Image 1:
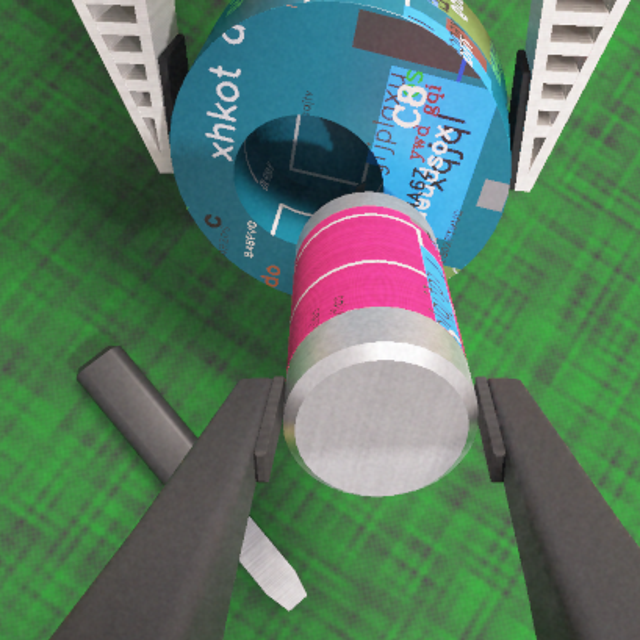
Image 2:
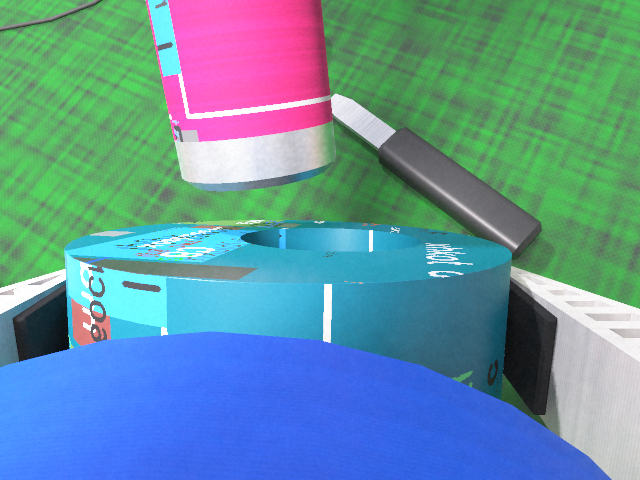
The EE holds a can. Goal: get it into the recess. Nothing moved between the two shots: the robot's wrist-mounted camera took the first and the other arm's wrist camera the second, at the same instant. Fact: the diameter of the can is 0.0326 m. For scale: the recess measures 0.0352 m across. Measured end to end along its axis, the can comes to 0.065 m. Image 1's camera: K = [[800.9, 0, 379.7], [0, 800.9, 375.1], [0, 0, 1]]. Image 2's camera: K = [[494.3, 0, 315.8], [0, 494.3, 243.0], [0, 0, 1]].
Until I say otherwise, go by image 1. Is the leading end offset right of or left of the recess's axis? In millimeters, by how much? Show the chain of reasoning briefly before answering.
Leading end at [366, 255], recess at [308, 185]
Gap along the axis ≈ 12.0 mm
Pushed straight in, it lands at [371, 225]
Its miss has a component of 69.7 px right
Scale that way ≈ 4.24 px/mm
Offset = 69.7 / 4.24 = 16.4 mm
So: 16.4 mm right
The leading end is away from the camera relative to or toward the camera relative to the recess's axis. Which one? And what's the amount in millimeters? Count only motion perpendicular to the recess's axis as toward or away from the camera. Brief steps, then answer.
Image 1: leading end at [366, 255], recess at [308, 185]
Image 2: leading end at [261, 174], recess at [330, 237]
Let g be the gap along the axis, d the offset away from image 1's camera, and s the offset to the right in image 1
s ≈ 16.4 mm
In image 1 it looks 11.5 mm out along the axis: 0.55 g + 0.83 d - 0.06 s = 11.5
In image 2 it looks 13.1 mm out along the axis: 0.99 g + 0.12 d + 0.02 s = 13.1
Solving: g = 12.0 mm, d = 7.1 mm
So: 7.1 mm away
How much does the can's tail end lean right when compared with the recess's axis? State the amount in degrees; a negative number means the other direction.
5
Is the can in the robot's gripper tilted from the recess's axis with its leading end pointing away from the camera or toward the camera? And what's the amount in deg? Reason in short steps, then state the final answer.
If it were straight, the can would be seen about 38° from end-on
It's seen about 26° from end-on
Its tail end leans 38 - 26 = 12° toward the camera, so its leading end points away from the camera
So: 12° away
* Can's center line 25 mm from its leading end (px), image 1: [371, 310]
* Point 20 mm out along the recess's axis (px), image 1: [295, 236]
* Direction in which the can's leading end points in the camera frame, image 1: [-0.05, -0.57, 0.82]
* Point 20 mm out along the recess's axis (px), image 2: [333, 134]
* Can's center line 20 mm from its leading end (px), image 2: [246, 76]
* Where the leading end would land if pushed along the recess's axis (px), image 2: [261, 230]
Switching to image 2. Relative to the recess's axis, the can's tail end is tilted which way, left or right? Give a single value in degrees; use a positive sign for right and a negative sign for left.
-8
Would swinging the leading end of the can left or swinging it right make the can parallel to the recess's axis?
Left
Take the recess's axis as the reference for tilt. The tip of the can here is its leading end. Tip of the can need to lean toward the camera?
Yes
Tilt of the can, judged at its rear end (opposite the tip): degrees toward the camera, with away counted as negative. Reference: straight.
11°
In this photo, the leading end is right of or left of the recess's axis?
Left
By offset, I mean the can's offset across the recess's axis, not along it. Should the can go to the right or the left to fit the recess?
It should go to the right.
